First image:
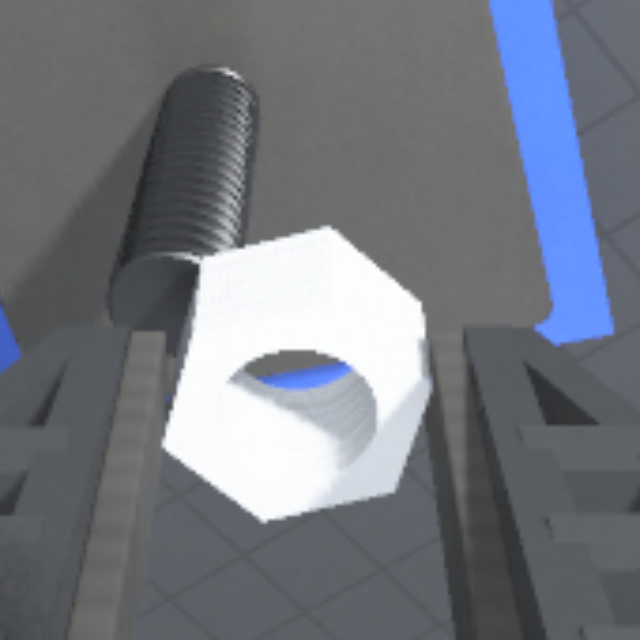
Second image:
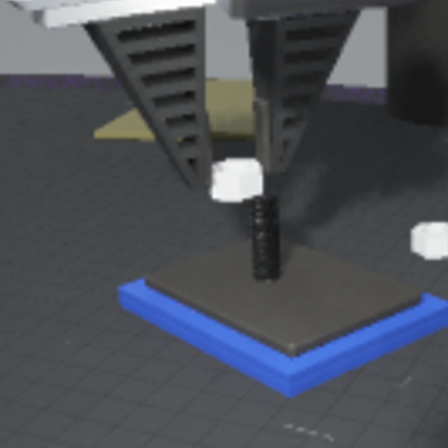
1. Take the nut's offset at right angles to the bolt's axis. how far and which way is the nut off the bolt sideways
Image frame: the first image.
9 mm right

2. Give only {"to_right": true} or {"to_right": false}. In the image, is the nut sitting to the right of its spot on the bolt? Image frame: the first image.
{"to_right": true}

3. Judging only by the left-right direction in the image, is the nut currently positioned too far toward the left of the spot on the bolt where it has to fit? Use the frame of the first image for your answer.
No
